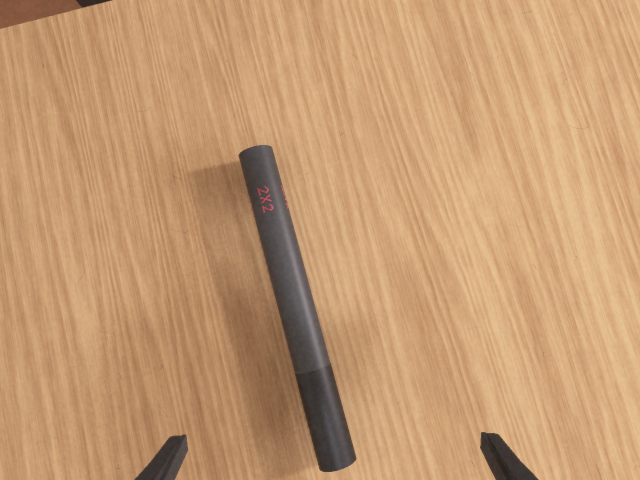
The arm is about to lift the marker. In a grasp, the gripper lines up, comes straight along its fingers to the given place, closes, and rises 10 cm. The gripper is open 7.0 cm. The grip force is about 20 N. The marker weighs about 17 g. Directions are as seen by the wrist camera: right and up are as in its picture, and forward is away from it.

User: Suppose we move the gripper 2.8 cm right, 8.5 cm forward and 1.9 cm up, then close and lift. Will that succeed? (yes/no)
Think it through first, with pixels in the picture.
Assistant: Open fingertips: (311, 309) and (473, 307)
Their height above the table: 1.0 cm
Way in: a finger hits the marker at (303, 318).
Answer: no

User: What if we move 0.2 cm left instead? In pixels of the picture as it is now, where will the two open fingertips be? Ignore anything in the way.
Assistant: (177, 442) and (470, 439)

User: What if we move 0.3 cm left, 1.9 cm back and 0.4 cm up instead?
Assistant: (145, 466) and (500, 463)

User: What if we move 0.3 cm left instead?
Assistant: (175, 442) and (467, 439)
